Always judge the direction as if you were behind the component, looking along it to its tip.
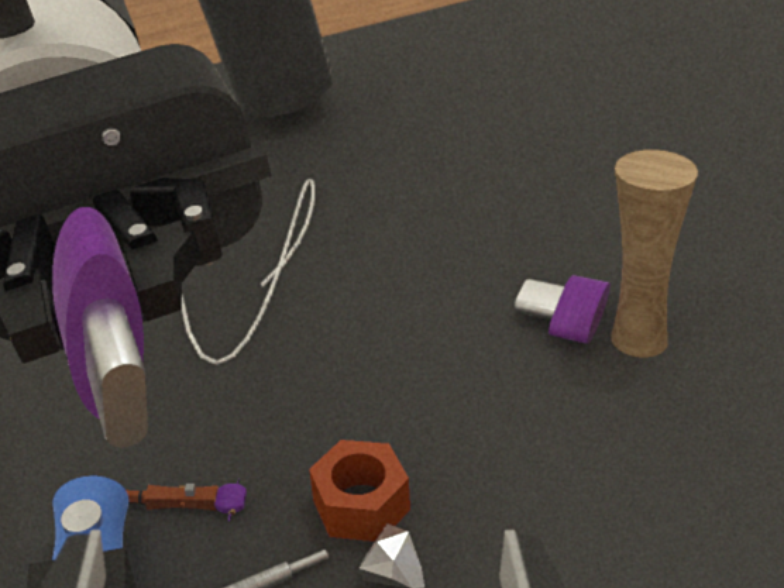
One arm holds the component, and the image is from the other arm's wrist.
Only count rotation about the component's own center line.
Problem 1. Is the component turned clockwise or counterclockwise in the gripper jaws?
Counterclockwise
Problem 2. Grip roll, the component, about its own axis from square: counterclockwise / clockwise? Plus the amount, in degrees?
Counterclockwise, 12.3°
